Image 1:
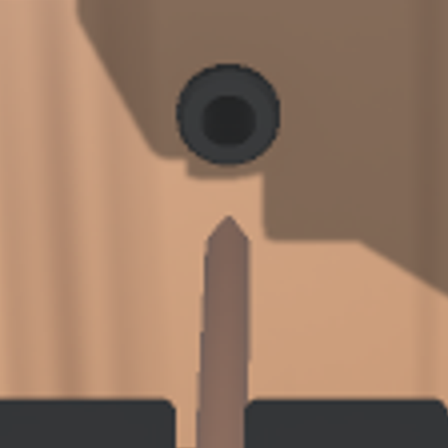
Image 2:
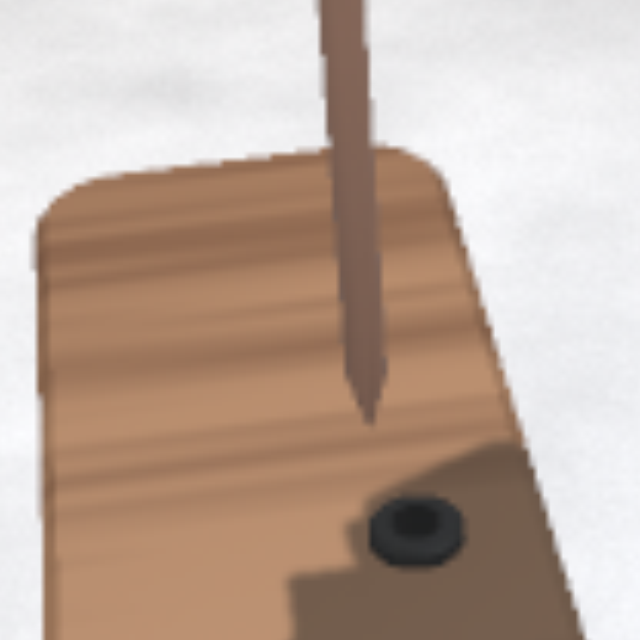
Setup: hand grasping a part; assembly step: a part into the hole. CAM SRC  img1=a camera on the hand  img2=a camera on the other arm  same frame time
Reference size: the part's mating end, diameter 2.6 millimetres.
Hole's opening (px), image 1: (228, 121)
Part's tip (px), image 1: (228, 218)
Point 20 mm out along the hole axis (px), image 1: (231, 265)
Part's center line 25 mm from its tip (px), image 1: (222, 430)
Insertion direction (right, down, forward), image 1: [0.00, -0.36, 0.93]
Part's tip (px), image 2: (369, 424)
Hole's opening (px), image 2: (416, 521)
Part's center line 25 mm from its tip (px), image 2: (345, 67)
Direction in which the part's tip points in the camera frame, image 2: [0.06, 0.75, 0.66]
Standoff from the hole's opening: 9 mm
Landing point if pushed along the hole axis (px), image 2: (377, 525)
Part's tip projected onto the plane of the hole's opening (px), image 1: (227, 159)

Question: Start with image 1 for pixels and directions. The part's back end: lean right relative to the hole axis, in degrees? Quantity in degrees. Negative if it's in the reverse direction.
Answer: -1

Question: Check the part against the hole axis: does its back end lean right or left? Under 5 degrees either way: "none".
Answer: none

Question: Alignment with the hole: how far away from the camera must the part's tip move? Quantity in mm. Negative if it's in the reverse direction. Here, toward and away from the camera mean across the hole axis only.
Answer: -3

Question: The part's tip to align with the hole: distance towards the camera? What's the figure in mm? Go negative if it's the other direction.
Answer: 3
